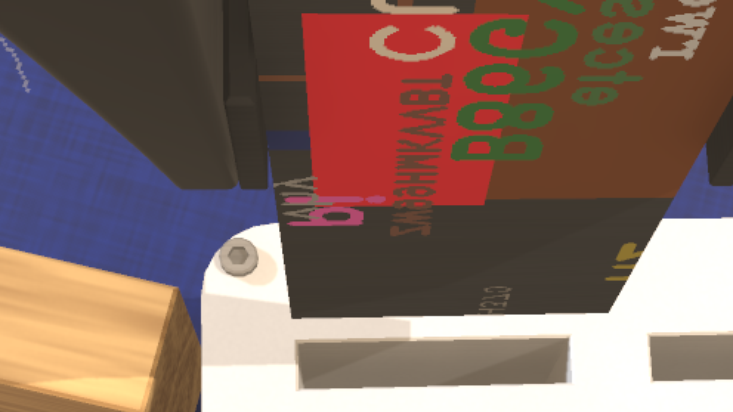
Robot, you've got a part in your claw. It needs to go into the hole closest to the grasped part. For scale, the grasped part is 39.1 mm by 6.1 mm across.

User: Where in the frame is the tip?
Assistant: [450, 292]
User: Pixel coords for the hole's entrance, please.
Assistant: [436, 362]
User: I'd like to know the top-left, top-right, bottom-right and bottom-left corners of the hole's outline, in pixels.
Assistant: [297, 342], [569, 336], [572, 382], [298, 388]
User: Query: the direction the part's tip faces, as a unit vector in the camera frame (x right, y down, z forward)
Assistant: [-0.10, 0.22, 0.97]
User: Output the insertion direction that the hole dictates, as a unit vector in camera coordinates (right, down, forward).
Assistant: [-0.10, 0.21, 0.97]
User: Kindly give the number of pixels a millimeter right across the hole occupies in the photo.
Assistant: 6.8
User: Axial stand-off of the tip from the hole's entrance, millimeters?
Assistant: 33.6 mm
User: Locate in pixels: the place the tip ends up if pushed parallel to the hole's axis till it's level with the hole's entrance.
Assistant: [435, 362]
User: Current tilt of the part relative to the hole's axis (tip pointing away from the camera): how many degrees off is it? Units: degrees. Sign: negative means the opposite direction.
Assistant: -1
